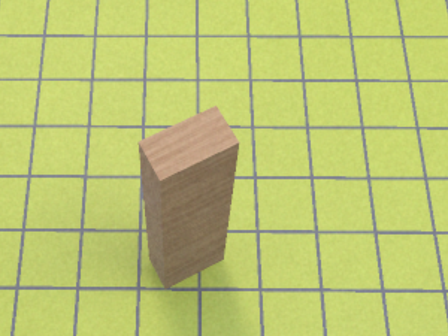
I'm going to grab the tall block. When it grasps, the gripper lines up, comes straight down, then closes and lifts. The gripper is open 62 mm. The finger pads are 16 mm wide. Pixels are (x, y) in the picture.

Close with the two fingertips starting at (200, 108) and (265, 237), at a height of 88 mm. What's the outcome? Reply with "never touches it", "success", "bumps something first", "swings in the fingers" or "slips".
success
